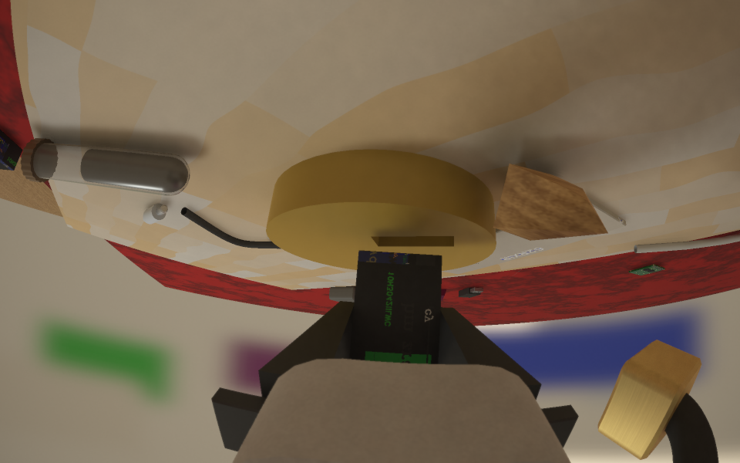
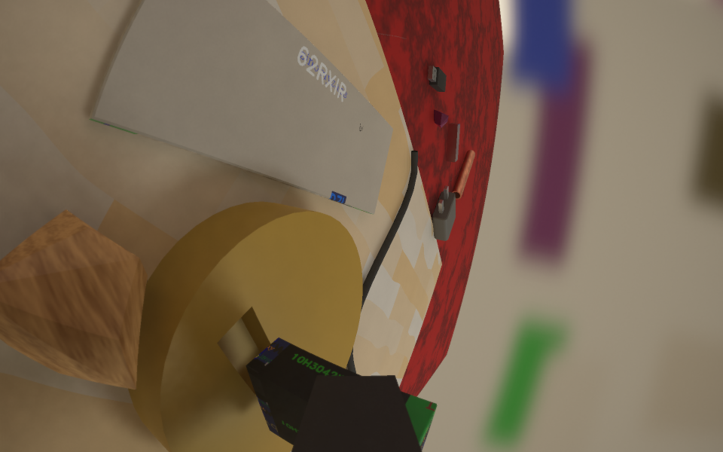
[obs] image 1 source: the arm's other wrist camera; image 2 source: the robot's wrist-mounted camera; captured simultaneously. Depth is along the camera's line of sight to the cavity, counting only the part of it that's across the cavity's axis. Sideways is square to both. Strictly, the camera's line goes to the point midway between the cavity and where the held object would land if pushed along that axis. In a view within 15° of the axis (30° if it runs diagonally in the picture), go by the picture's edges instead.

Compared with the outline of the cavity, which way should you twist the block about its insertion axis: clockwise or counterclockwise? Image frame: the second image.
Twist it counterclockwise.

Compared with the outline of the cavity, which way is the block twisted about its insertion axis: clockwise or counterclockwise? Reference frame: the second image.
It's twisted clockwise.

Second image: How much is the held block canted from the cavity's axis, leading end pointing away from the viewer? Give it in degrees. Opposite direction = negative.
0
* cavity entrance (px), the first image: (413, 241)
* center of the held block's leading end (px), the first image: (399, 257)
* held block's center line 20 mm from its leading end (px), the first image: (397, 301)
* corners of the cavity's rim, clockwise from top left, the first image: (370, 236), (454, 236), (453, 246), (378, 246)
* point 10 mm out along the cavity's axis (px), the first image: (412, 262)
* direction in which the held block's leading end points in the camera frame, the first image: [0.08, -0.94, 0.33]
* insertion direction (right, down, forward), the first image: [0.08, -0.94, 0.32]
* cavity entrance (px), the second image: (255, 359)
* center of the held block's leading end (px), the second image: (272, 388)
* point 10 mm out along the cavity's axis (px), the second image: (278, 372)
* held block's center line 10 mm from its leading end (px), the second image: (297, 402)
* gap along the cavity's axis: 0.0084 m
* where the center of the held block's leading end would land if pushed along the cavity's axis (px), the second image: (253, 376)
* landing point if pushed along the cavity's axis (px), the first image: (400, 238)
